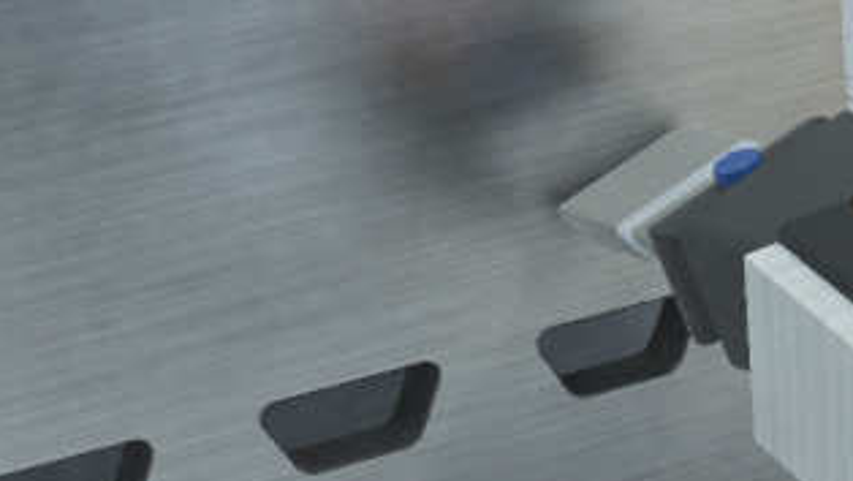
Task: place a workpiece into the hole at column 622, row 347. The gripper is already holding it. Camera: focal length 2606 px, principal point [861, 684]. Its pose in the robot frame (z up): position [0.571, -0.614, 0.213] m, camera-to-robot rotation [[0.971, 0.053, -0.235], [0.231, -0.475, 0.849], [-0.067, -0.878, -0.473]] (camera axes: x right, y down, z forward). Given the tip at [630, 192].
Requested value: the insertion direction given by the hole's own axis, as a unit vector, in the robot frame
[-0.71, 0.70, 0.00]
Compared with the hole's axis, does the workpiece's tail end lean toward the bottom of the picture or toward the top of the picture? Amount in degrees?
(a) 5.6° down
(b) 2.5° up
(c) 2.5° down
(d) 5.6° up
d
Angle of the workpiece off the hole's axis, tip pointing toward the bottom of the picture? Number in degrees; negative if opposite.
5.6
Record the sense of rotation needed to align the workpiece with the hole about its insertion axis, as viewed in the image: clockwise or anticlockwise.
clockwise
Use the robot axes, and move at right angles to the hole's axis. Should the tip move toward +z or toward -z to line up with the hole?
-z
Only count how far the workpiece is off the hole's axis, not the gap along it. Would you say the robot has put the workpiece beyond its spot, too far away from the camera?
No
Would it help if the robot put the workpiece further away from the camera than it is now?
Yes
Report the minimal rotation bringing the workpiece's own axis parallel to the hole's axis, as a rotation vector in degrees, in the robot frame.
[2, 2, -6]
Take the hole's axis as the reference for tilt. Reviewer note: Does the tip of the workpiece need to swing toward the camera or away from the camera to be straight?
The tip needs to swing 2.8° away from the camera.
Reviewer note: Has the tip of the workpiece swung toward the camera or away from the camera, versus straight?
The tip has swung 2.8° toward the camera.
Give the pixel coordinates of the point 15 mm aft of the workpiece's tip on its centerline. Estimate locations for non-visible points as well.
[723, 219]
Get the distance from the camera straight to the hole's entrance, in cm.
25.0 cm
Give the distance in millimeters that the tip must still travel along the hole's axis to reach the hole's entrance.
1.2 mm
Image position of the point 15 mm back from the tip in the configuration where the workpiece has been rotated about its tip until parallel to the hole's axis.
[710, 231]
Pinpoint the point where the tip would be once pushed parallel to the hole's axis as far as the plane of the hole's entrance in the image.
[624, 189]
